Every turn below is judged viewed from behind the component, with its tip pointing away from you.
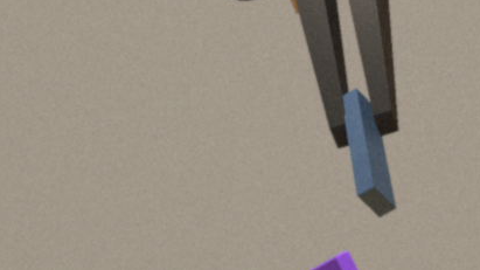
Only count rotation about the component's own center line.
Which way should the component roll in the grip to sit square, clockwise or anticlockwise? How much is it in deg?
anticlockwise, 18 degrees
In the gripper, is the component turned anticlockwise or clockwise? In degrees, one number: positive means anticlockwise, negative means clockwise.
-18
